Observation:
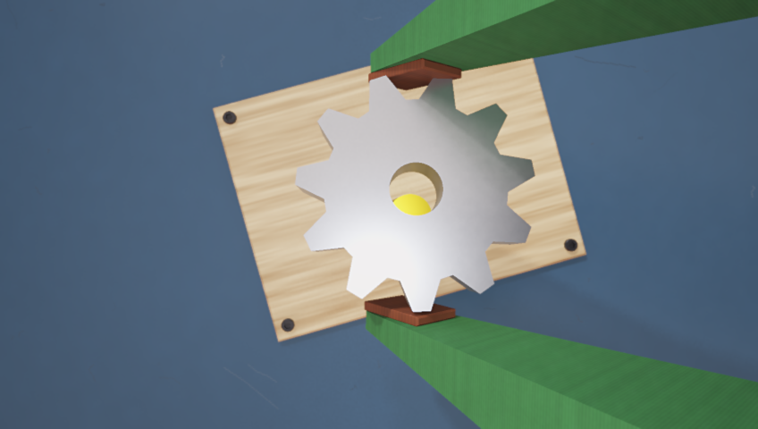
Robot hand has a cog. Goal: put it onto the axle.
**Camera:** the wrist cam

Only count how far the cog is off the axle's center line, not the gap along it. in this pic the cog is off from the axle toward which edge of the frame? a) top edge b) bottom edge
a
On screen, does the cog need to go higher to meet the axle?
No
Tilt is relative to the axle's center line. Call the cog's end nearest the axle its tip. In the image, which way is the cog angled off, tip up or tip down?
Tip down
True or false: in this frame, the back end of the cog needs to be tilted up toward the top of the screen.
False
